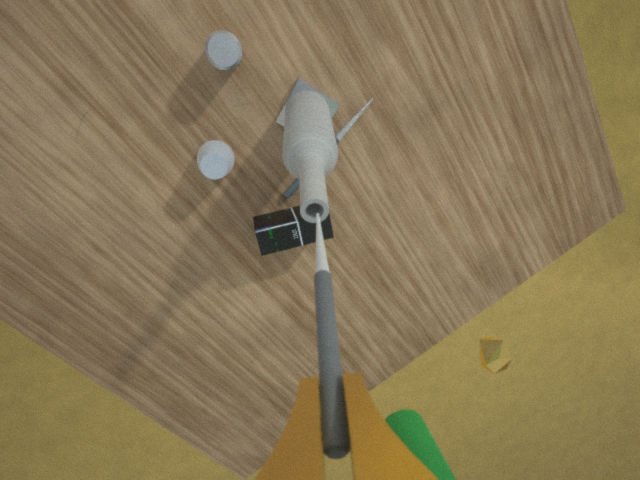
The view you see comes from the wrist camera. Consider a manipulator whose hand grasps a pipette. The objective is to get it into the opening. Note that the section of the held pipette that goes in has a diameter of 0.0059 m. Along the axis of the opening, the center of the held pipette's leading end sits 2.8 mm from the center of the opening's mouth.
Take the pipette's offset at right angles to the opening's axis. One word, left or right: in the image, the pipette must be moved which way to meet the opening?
left

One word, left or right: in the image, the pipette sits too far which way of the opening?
right
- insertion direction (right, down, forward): [-0.06, -0.60, 0.80]
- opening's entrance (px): [314, 211]
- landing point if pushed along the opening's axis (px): [317, 210]
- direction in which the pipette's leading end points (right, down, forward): [-0.06, -0.60, 0.80]
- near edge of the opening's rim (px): [313, 203]
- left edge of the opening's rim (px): [305, 211]
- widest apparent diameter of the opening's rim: 19 px
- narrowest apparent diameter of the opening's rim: 15 px
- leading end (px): [317, 213]
